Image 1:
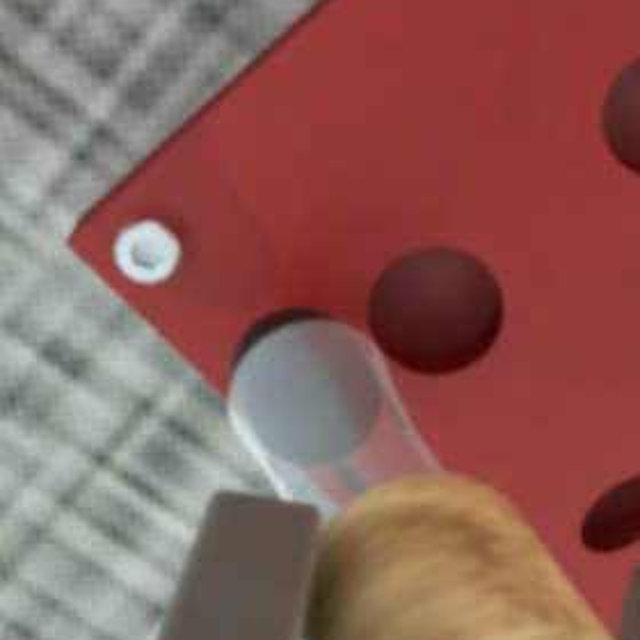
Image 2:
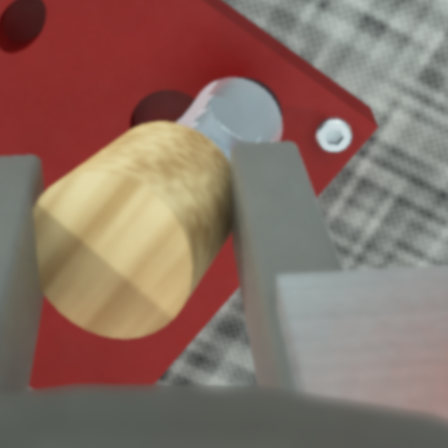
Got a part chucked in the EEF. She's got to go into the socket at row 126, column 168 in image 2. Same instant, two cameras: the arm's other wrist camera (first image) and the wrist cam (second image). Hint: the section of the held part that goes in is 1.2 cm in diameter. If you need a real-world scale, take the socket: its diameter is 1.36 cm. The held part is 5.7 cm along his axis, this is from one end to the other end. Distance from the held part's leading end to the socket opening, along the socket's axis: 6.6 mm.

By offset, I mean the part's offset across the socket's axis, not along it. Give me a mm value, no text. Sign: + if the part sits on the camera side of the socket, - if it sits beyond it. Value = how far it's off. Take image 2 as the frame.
6.1

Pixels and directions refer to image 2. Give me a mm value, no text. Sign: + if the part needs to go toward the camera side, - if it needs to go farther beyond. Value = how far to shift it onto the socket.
-6.1

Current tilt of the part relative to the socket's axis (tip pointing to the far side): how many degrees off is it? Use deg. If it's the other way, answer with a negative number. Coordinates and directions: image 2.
3

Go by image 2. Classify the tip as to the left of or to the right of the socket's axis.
Right

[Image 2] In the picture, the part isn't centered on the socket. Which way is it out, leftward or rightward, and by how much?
Rightward, 13.1 mm

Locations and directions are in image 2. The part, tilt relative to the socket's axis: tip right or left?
Right

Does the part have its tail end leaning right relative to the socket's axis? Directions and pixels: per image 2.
No
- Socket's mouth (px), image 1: (436, 311)
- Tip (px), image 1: (291, 361)
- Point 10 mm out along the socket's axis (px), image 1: (442, 346)
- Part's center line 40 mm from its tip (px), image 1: (425, 599)
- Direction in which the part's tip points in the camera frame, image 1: [-0.38, -0.48, 0.79]
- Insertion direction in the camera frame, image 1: [-0.12, -0.39, 0.91]
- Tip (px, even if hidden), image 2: (247, 111)
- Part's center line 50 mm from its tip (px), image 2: (132, 230)
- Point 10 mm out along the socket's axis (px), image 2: (165, 149)
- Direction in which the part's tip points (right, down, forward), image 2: [0.33, -0.25, 0.91]
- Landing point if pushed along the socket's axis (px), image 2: (246, 97)
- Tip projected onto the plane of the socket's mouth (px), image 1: (292, 337)

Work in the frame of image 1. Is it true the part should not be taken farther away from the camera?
Yes

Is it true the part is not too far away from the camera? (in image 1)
No
